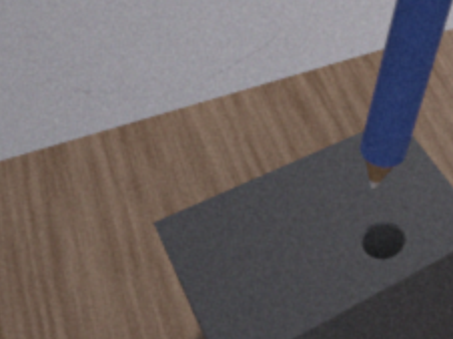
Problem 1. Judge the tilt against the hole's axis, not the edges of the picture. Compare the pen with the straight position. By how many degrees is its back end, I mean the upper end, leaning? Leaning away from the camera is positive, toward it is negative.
+3°

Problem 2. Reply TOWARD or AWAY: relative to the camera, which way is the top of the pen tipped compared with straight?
AWAY

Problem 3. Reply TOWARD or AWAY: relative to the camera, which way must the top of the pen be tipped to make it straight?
TOWARD

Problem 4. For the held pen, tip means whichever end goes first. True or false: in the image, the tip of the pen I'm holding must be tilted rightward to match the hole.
True

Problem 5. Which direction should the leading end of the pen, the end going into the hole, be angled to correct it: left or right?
right

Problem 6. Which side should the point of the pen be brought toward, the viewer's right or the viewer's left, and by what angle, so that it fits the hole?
The viewer's right, 14°

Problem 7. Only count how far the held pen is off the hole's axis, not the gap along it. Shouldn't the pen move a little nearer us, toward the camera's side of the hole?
No

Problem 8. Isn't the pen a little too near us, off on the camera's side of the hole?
Yes

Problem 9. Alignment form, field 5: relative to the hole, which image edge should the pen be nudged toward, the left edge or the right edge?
Right edge

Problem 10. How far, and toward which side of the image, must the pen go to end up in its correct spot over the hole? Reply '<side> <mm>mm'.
right 1.0mm
